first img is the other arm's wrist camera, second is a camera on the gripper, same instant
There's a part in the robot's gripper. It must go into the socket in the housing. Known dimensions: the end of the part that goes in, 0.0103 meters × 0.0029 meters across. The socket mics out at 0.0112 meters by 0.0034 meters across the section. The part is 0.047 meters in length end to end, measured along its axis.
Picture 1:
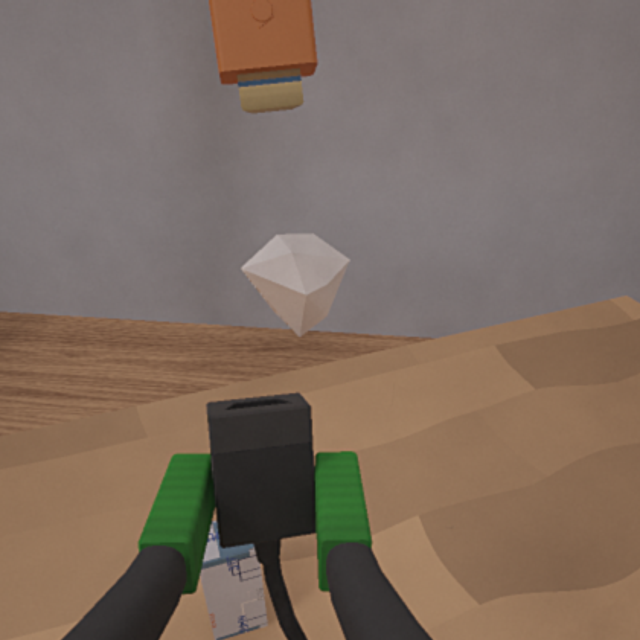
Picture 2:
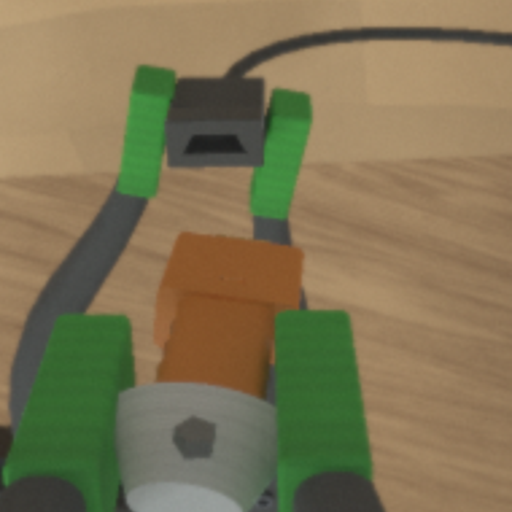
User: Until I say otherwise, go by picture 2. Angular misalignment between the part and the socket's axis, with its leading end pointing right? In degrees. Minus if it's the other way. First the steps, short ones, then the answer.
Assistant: Leading end at (242, 246)
30 mm back along its center line: (211, 386)
If it were straight, that would be at (232, 386)
The difference has a component of 21.2 px left
At about 9.83 px/mm, that's 21.2 / 9.83 = 2.2 mm
Its back end leans asin(2.2 / 30) = 4° that way, so its leading end points right
Final answer: 4

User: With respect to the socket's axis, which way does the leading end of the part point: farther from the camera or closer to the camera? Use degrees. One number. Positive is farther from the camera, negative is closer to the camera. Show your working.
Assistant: Leading end at (242, 246)
30 mm back along its center line: (211, 386)
If it were straight, that would be at (232, 386)
The difference has a component of 2.6 px farther from the camera
At about 8.15 px/mm, that's 2.6 / 8.15 = 0.3 mm
Its back end leans asin(0.3 / 30) = 1° that way, so its leading end points closer to the camera
Final answer: -1

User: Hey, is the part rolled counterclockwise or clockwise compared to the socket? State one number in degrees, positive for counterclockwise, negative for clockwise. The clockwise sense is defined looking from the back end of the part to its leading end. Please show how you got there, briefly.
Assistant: Across its leading end, its midline runs from (206, 241) to (278, 251)
Matched to the socket, that would run from (206, 246) to (279, 247)
So it's rolled about 7° clockwise
Final answer: -7

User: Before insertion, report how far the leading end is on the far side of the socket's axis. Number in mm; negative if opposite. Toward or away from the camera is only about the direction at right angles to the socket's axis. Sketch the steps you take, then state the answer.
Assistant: Picture 2: leading end at (242, 246), socket at (214, 144)
Picture 1: leading end at (272, 109), socket at (257, 403)
Let g be the gap along the axis, d the offset away from picture 2's camera, and s the offset to the right in picture 2
s ≈ 5.9 mm
In picture 2 it looks 12.6 mm out along the axis: 0.38 g + 0.92 d - 0.04 s = 12.6
In picture 1 it looks 48.7 mm out along the axis: 0.96 g - 0.27 d - 0.01 s = 48.7
Solving: g = 49.0 mm, d = -6.3 mm
Final answer: -6.3

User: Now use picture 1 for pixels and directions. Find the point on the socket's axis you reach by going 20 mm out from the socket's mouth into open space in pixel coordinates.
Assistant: (249, 288)

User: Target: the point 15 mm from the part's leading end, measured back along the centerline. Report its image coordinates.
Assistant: (260, 10)

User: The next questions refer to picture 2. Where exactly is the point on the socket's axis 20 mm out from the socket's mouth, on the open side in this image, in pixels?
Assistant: (207, 191)

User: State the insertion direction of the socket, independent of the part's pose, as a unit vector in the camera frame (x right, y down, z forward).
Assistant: [0.02, -0.39, 0.92]

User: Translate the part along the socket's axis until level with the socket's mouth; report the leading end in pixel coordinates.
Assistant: (251, 114)

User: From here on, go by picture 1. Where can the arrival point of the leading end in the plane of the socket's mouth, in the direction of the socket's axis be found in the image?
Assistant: (289, 391)
